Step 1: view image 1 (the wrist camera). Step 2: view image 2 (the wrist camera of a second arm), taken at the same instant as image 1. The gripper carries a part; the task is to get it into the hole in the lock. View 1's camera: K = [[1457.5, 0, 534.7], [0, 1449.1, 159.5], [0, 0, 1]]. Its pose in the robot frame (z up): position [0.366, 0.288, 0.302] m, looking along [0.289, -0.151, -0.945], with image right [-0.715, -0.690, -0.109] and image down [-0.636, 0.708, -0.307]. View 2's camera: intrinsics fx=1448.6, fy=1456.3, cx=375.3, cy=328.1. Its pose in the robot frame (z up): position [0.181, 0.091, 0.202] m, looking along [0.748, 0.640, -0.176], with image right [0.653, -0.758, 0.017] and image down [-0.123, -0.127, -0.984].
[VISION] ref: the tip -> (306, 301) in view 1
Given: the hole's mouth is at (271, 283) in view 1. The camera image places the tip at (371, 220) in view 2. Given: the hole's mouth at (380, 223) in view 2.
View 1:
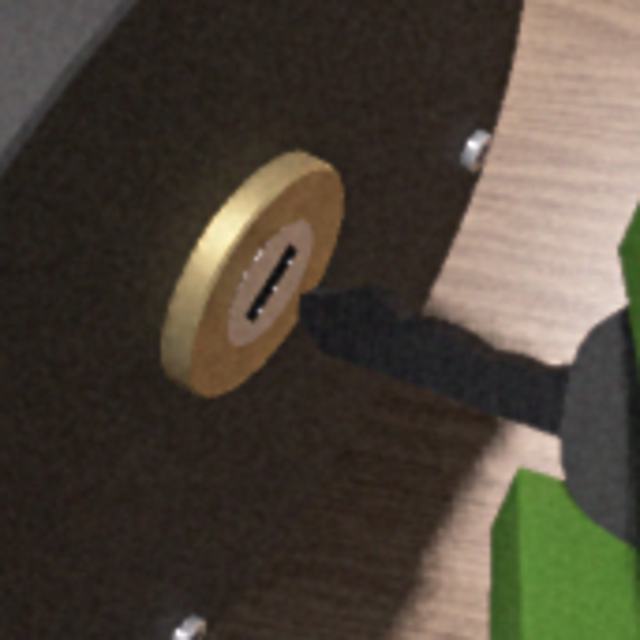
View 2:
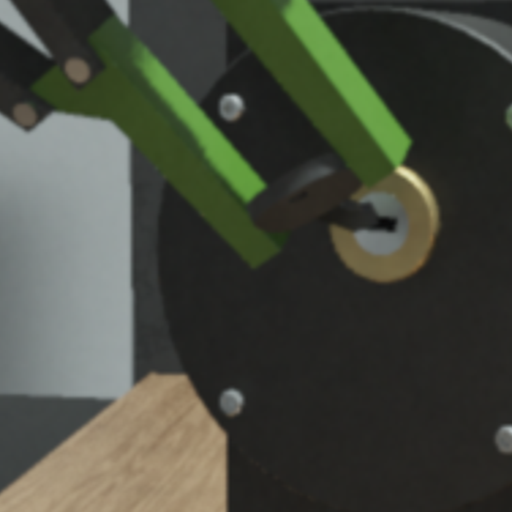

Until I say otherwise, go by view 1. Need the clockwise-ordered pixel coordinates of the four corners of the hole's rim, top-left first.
(288, 242), (297, 251), (253, 323), (243, 316)
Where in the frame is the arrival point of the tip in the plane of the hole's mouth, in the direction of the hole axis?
(267, 280)
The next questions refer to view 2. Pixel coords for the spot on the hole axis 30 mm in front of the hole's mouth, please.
(312, 237)
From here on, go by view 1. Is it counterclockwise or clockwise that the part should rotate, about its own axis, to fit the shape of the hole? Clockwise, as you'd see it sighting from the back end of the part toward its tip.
Clockwise
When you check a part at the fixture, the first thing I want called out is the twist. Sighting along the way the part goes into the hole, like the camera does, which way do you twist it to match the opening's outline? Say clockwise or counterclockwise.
clockwise
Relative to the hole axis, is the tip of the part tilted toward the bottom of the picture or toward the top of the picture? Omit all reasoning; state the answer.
Down
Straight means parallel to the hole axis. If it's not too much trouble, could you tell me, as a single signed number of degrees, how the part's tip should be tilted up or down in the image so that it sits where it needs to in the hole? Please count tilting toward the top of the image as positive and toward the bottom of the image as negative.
+8°
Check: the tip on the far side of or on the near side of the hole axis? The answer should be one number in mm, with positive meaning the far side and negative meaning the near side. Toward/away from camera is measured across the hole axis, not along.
-1.2
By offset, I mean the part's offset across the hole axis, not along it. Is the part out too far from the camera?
No
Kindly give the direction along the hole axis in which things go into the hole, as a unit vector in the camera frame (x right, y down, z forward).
[-0.87, -0.44, 0.24]
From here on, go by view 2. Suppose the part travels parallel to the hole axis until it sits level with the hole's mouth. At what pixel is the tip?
(380, 218)
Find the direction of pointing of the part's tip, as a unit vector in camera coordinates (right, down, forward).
[0.31, 0.05, 0.95]
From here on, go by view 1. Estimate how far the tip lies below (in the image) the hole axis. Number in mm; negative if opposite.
-0.1
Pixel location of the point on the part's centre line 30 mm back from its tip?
(591, 401)
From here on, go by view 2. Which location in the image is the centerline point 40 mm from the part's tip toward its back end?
(304, 193)
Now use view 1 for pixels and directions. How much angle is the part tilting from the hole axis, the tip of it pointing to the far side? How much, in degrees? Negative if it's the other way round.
12
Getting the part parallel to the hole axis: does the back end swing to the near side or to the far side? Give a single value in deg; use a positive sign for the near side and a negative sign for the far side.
-12
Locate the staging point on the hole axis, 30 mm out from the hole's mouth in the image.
(543, 434)
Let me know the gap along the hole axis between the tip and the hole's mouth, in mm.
4.4 mm
